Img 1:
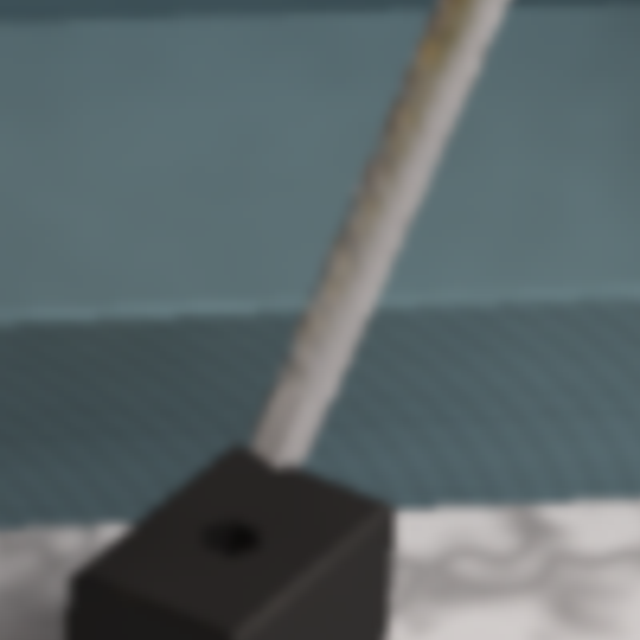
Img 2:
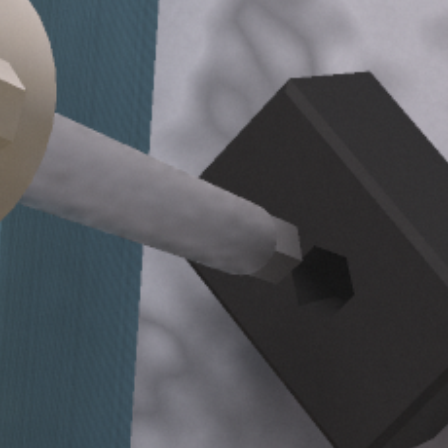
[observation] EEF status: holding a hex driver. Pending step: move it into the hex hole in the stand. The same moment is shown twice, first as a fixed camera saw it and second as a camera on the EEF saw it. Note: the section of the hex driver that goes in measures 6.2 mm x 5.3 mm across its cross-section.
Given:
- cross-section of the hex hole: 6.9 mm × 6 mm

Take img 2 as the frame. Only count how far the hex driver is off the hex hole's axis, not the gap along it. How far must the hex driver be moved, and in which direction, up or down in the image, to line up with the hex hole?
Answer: 4 mm down
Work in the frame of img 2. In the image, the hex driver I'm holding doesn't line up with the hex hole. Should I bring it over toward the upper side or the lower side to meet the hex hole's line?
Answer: lower
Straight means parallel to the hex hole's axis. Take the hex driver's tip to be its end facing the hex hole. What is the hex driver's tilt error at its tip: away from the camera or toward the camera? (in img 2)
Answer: The tip is off by 16° away from the camera.
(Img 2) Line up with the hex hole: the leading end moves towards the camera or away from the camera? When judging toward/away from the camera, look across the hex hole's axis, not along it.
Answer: Away
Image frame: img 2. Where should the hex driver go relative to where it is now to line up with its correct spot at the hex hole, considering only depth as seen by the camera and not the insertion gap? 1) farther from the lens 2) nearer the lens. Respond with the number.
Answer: 1
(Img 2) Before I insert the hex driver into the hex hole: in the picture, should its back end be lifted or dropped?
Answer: Dropped
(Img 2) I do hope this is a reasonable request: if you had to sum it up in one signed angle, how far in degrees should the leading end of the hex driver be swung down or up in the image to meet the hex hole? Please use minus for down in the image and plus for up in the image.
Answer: +9°
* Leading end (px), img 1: (276, 448)
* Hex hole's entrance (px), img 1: (230, 538)
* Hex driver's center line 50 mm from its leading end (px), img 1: (437, 79)
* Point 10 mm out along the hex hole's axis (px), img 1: (235, 455)
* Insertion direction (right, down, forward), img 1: [-0.04, 0.90, 0.43]
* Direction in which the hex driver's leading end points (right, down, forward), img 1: [-0.30, 0.78, 0.55]
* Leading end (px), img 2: (272, 250)
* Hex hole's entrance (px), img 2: (322, 282)
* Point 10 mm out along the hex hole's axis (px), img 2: (272, 296)
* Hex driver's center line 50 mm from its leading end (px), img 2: (83, 176)
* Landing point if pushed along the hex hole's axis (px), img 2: (326, 237)
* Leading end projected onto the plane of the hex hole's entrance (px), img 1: (271, 536)
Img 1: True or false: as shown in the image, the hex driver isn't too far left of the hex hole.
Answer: True
